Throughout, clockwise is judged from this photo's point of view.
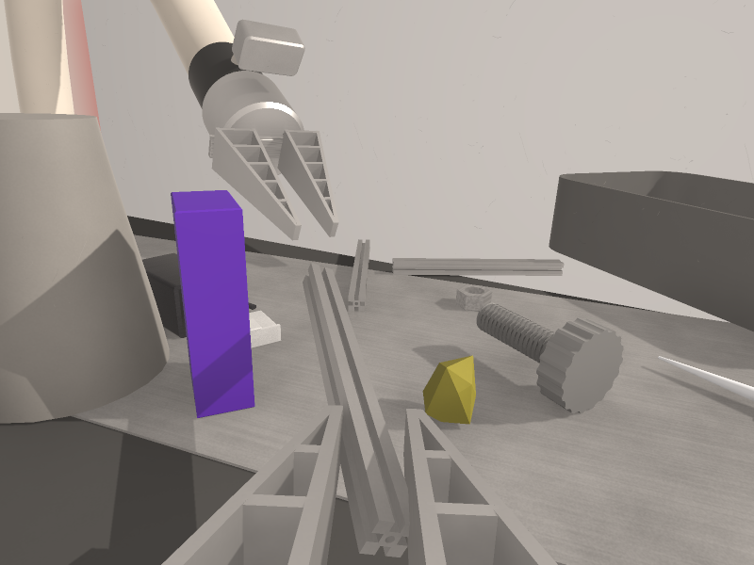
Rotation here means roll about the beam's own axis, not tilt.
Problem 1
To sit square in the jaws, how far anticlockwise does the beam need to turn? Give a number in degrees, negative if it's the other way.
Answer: +23.3
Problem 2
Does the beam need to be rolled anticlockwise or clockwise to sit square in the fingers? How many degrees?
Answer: Anticlockwise, 23.3°
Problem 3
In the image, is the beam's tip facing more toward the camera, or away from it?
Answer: Away
